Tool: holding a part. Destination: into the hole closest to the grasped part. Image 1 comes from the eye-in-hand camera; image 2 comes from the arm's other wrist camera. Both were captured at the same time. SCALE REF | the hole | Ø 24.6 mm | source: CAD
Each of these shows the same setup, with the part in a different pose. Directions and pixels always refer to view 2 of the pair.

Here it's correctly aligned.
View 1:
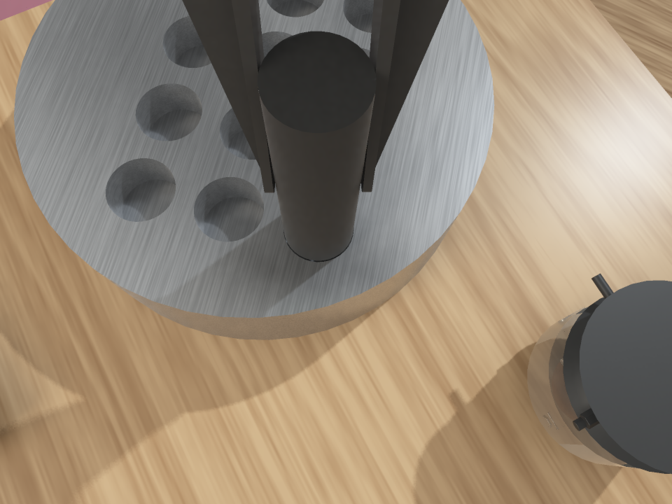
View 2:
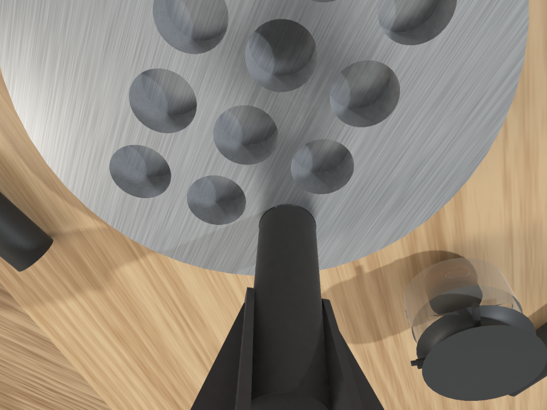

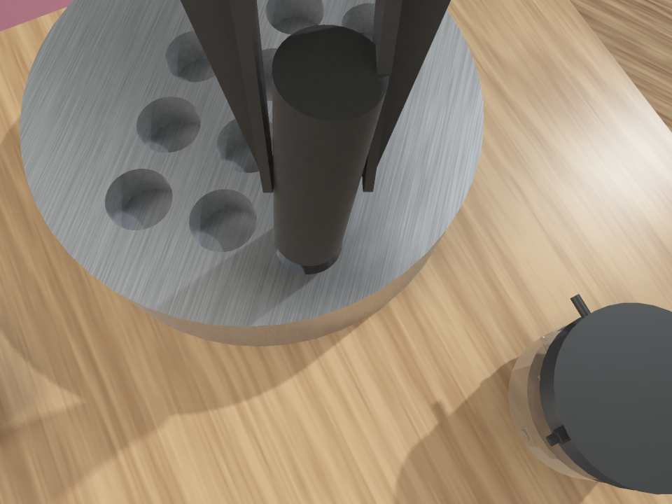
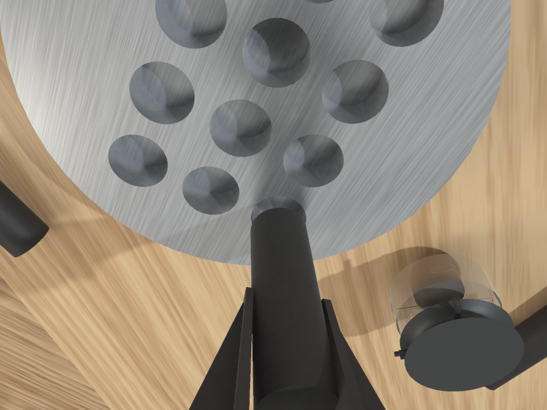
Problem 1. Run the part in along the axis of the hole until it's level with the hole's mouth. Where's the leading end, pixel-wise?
(278, 219)

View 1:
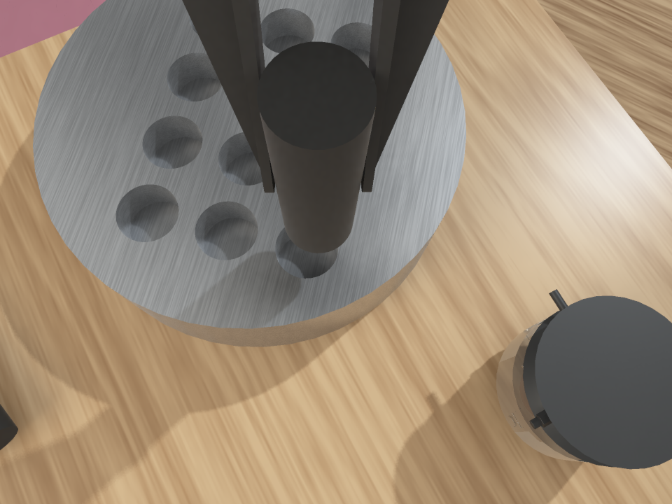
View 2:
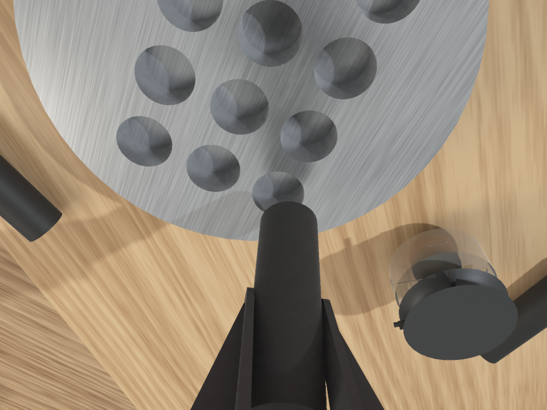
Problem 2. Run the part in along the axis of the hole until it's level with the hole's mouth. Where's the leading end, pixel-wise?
(288, 192)

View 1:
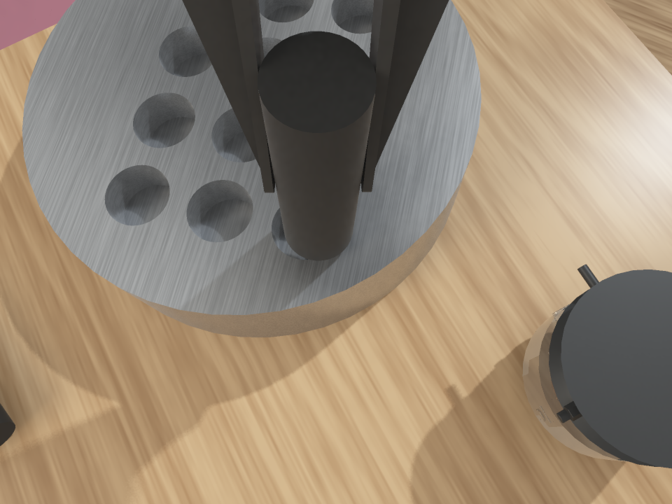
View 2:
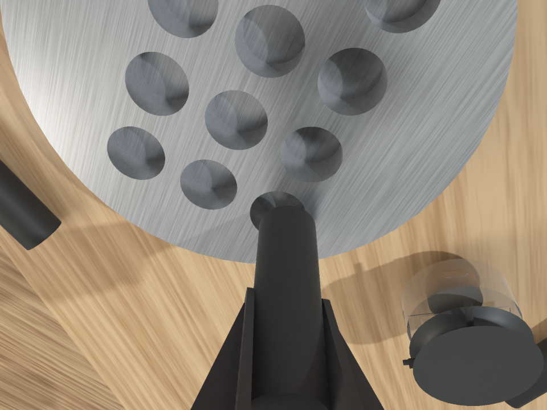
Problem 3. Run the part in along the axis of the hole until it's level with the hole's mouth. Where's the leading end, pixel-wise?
(288, 222)

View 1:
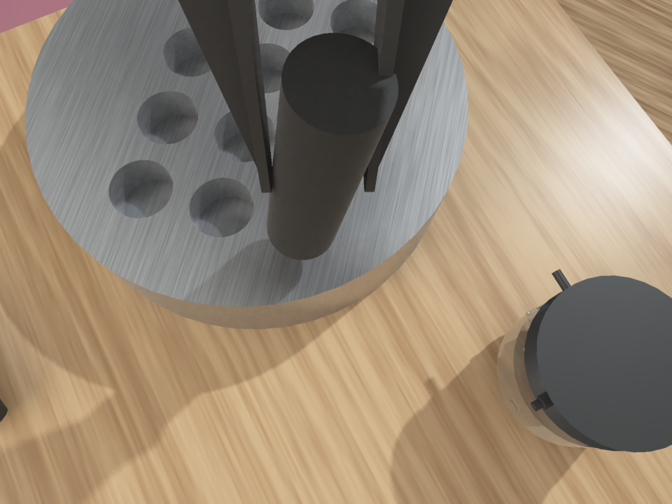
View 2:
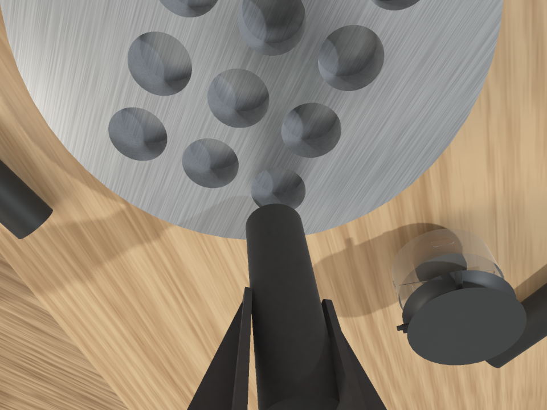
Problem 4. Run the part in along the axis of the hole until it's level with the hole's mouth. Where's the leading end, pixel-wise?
(275, 203)

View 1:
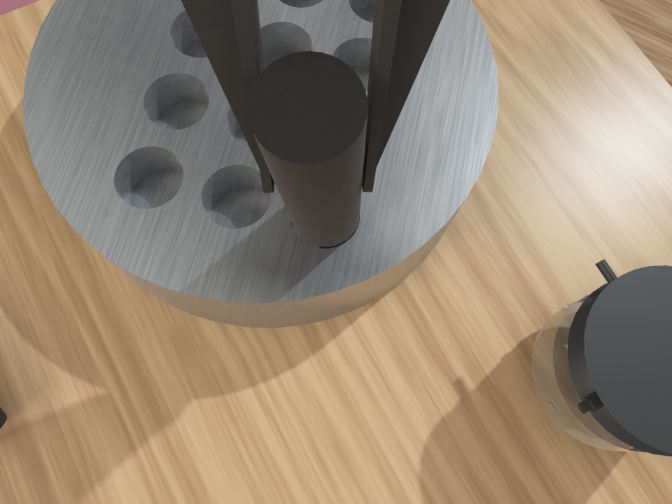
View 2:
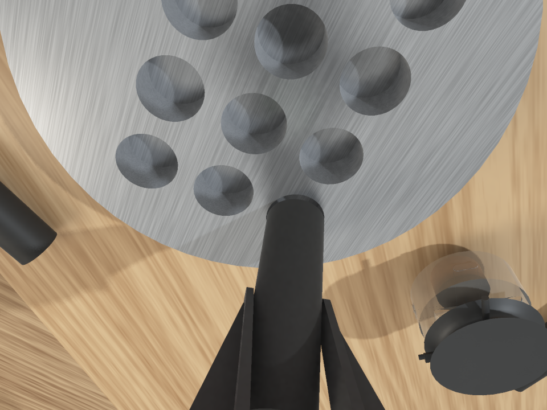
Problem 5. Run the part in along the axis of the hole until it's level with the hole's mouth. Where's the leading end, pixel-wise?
(295, 218)
